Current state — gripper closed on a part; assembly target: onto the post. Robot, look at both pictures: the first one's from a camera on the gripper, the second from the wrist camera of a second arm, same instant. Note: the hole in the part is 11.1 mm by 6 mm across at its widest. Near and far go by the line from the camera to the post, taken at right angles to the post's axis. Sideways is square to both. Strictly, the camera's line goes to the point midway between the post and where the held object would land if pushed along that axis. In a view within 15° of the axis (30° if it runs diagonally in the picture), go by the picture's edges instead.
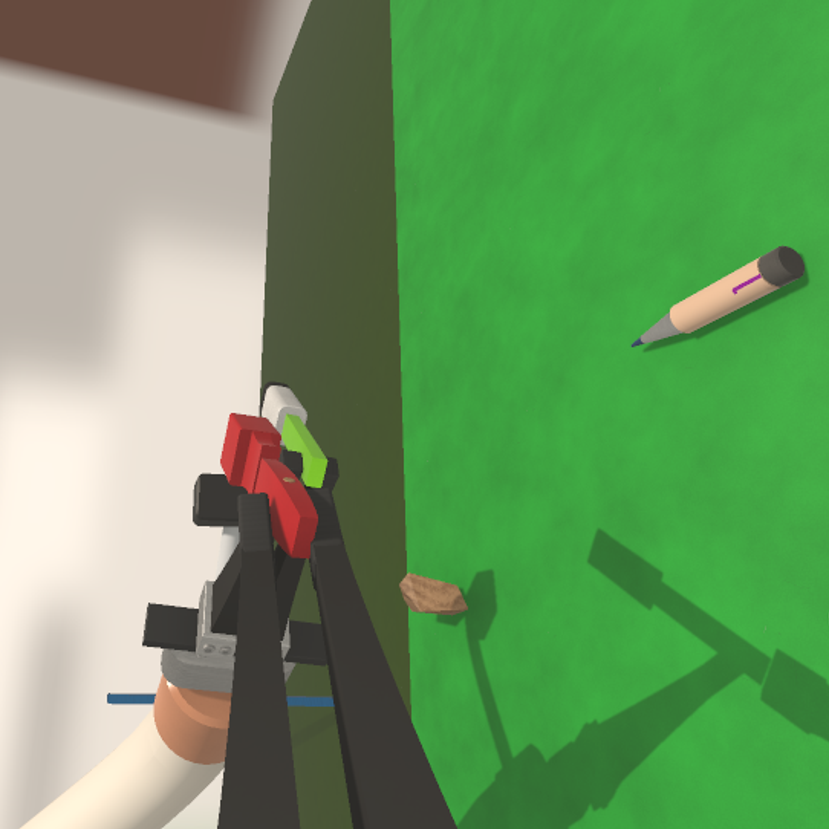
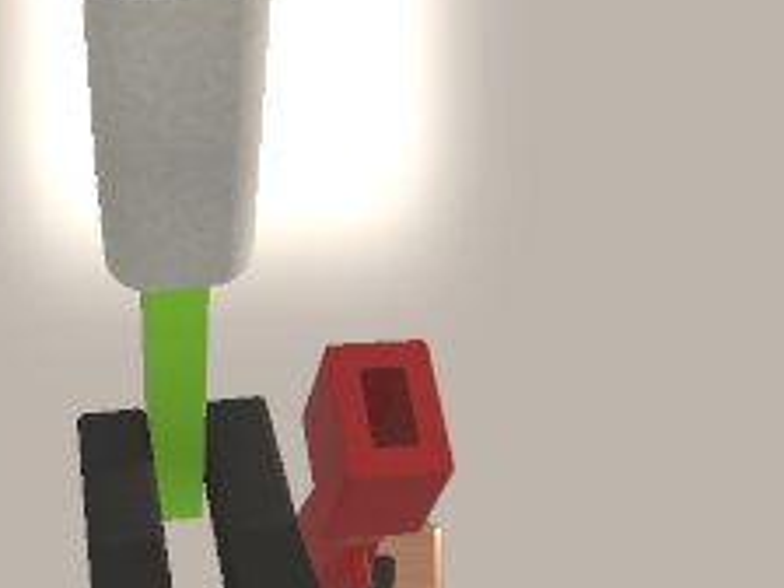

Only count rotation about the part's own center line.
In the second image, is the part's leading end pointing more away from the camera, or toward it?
Toward

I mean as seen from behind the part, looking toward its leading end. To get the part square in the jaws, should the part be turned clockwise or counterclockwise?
Counterclockwise

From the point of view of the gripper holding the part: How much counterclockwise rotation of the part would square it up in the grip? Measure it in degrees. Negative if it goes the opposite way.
+15

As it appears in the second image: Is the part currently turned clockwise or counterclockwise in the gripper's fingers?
Counterclockwise
